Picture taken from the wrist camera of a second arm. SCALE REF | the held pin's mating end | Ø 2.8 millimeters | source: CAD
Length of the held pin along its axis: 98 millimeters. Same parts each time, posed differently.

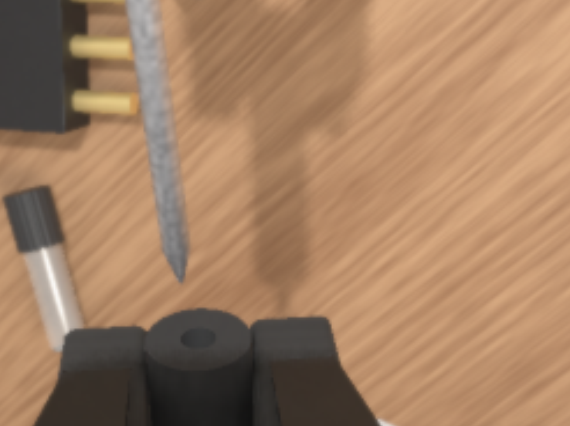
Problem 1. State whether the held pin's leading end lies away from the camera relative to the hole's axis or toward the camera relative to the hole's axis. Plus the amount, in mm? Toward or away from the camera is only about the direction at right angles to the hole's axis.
Toward, 3 mm
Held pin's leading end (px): x=181, y=282
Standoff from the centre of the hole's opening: 9 mm

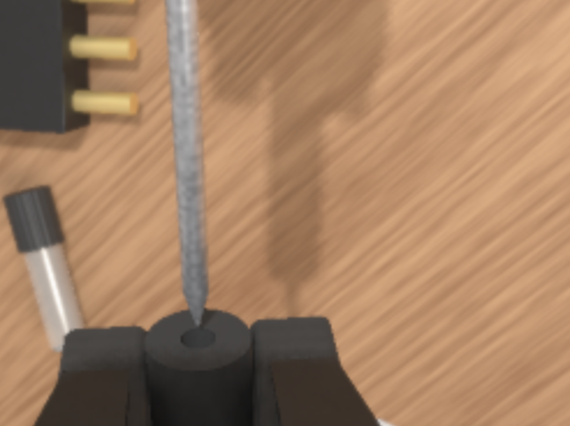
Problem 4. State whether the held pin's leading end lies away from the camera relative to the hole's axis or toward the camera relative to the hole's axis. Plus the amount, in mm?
0 mm
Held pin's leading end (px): x=197, y=324
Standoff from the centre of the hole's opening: 2 mm

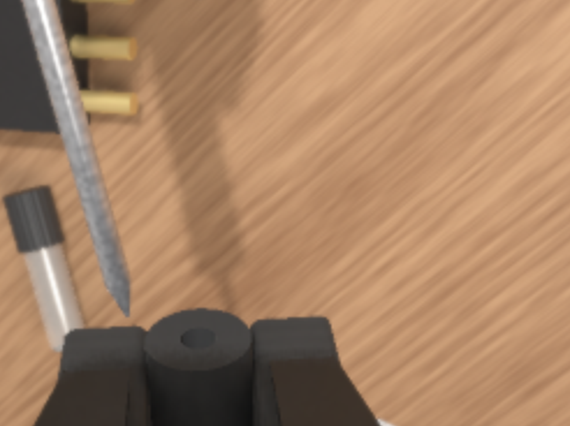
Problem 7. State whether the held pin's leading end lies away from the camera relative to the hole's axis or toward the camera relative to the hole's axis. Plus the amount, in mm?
Away, 3 mm
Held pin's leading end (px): x=127, y=316
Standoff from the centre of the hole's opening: 2 mm
